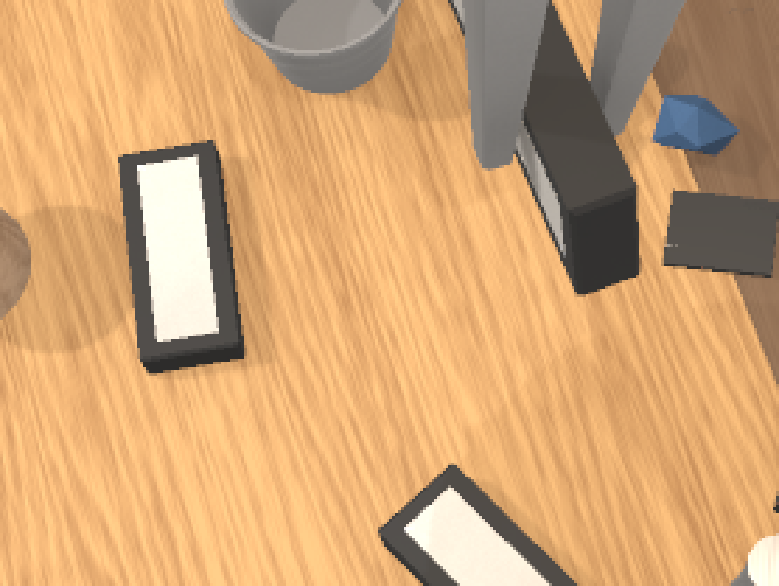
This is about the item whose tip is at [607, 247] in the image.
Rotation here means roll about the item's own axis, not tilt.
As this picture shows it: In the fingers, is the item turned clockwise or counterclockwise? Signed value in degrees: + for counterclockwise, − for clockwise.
10
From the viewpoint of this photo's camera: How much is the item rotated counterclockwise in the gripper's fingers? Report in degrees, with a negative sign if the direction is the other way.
10
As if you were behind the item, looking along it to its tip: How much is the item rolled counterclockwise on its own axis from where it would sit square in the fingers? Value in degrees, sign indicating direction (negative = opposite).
-10
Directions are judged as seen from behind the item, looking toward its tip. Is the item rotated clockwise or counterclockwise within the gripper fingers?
clockwise
